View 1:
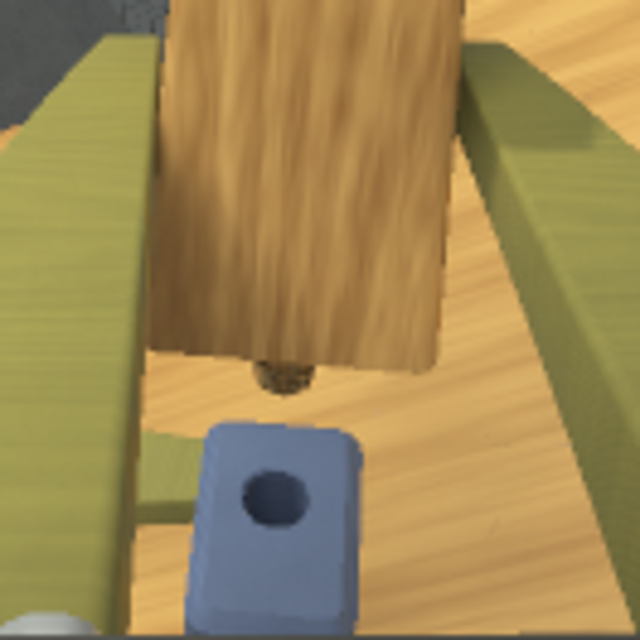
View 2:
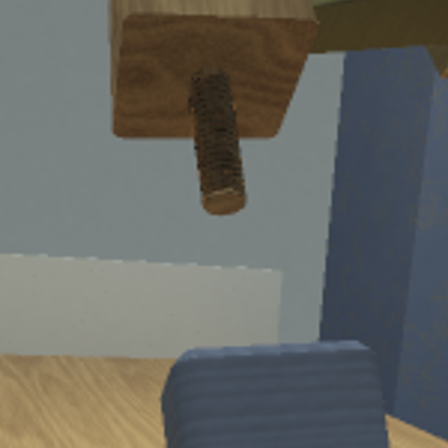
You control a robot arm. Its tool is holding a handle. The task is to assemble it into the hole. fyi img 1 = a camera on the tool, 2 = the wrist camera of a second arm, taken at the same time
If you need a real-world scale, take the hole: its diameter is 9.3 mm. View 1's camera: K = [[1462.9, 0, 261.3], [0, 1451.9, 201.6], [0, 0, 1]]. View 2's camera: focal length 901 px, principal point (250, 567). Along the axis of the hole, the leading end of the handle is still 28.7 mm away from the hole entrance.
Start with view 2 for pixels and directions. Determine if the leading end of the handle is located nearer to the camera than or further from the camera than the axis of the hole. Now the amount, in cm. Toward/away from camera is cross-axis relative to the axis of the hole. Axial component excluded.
nearer, 0.05 cm
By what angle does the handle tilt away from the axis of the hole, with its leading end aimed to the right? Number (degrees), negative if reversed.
0
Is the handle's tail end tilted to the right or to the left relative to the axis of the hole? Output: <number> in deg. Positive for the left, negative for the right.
0
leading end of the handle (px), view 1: (283, 371)
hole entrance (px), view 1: (276, 497)
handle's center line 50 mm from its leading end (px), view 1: (310, 71)
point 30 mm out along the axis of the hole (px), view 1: (288, 365)
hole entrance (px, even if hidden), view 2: (245, 364)
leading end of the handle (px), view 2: (224, 204)
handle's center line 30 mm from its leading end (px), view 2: (203, 45)
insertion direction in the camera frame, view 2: [0.13, 0.98, -0.12]
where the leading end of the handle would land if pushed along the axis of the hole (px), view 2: (246, 363)
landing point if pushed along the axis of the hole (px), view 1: (273, 497)
